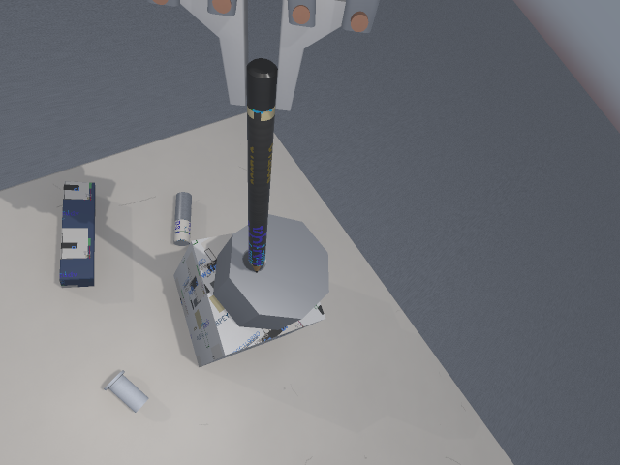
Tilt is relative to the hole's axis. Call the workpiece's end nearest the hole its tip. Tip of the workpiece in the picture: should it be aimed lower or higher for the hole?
higher
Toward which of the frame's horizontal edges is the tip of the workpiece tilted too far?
Toward the bottom edge
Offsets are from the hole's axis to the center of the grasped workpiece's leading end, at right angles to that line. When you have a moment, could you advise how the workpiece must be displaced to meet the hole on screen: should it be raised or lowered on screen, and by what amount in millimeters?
Raised, 8 mm
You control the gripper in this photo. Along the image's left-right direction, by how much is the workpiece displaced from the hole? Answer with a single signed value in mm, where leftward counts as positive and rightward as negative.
-2 mm
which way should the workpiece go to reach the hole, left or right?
left
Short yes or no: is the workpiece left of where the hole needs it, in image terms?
No
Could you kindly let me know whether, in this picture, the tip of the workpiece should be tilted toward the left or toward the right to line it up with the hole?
The tip should be tilted toward the left.
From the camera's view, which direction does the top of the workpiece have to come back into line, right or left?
Right
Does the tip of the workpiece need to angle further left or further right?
Further left
